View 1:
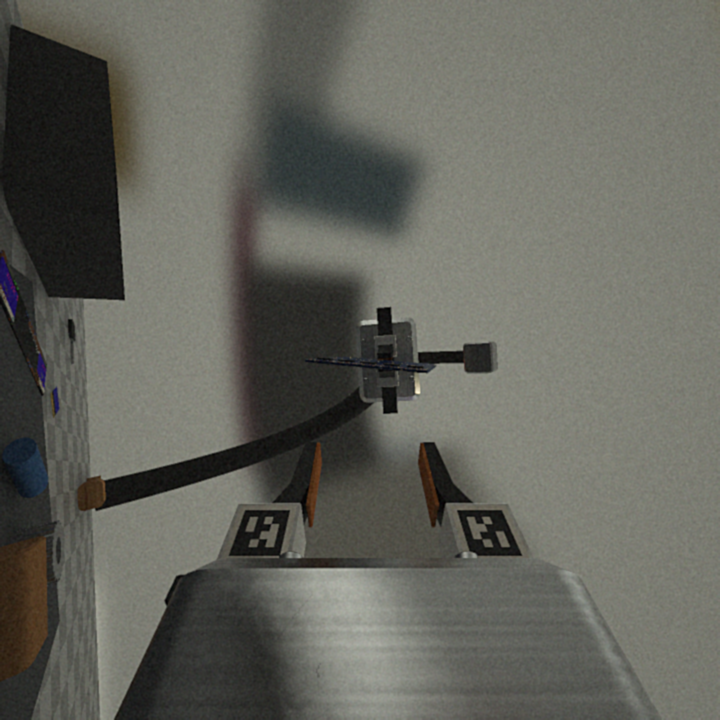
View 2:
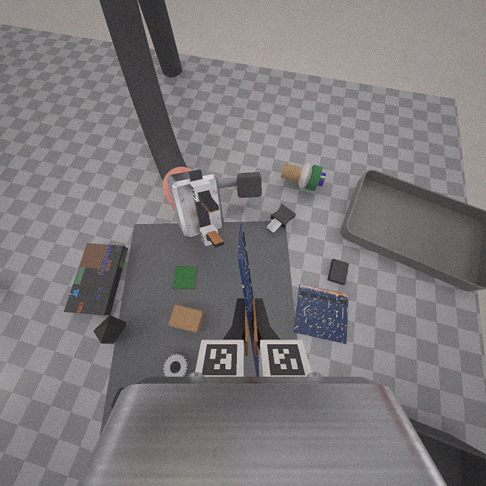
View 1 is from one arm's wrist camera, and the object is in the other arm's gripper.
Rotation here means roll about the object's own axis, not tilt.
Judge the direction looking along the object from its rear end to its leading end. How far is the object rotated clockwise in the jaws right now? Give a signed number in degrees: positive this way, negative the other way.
-8

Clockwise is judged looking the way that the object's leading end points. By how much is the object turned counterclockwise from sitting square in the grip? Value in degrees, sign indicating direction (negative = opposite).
8
